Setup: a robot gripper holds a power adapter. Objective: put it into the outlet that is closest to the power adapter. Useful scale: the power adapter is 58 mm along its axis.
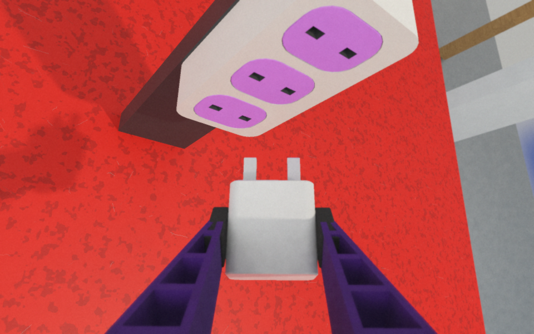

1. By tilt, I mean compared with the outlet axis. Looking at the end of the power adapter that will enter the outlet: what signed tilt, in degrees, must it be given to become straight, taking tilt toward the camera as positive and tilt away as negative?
5°
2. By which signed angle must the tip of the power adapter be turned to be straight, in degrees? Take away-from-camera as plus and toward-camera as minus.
-5°
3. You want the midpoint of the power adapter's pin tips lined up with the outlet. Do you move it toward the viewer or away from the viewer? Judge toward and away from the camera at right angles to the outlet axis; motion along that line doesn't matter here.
toward
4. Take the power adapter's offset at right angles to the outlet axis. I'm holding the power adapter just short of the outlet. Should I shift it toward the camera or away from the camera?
I should shift it toward the camera.
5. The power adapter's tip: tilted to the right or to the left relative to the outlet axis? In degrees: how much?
0 degrees
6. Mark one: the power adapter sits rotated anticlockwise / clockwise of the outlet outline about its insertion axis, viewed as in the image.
anticlockwise
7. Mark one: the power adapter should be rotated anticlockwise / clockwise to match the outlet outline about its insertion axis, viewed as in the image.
clockwise
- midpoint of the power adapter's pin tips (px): (271, 158)
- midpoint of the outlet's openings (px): (272, 84)
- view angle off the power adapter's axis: 64 degrees
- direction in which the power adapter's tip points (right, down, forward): [0.01, -0.90, 0.43]
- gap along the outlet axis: 43 mm
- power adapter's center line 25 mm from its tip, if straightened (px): (271, 206)
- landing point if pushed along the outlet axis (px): (272, 87)
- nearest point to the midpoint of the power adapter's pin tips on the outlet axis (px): (272, 156)
